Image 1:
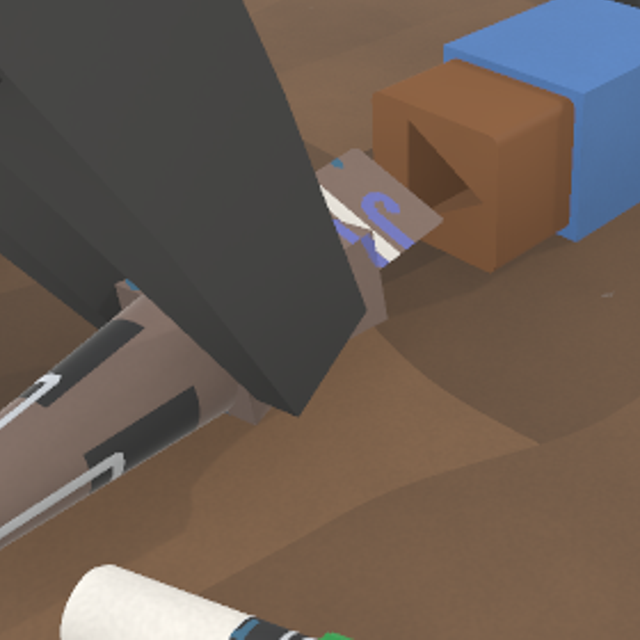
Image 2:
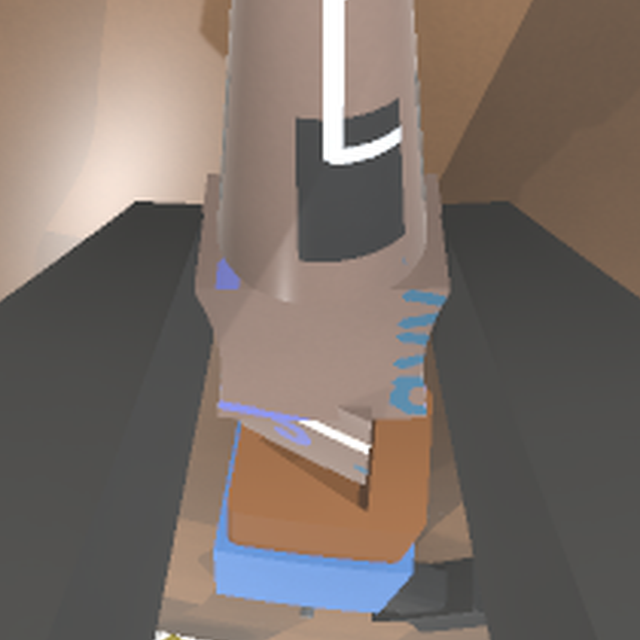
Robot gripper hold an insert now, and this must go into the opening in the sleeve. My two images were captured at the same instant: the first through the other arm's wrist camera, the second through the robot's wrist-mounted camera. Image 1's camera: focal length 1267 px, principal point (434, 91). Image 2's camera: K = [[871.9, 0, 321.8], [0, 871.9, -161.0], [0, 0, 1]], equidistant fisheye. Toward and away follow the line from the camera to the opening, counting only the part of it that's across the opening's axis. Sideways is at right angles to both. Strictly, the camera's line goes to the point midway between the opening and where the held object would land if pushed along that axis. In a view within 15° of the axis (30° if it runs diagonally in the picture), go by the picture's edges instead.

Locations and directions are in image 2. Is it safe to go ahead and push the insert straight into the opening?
No. Tilt the insert's rear end 6° to the right and 3° nearer to the camera, pivoting on its tip. Turn it 6° clockwise, as seen from its rear end. Move the insert 2.6 mm to the right and 2.1 mm further from the camera. Then slide it straight in.
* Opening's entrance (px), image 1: (432, 181)
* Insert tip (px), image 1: (391, 204)
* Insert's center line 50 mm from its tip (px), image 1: (158, 370)
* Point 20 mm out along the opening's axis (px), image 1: (347, 224)
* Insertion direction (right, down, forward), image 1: [0.68, -0.30, 0.67]
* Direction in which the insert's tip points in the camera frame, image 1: [0.61, -0.39, 0.69]
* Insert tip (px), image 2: (322, 427)
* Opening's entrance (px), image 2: (334, 449)
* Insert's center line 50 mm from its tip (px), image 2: (322, 202)
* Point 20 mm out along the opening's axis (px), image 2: (349, 399)
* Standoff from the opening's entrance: 12.8 mm
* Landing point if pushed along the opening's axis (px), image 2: (314, 457)
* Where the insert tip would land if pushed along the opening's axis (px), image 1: (444, 177)
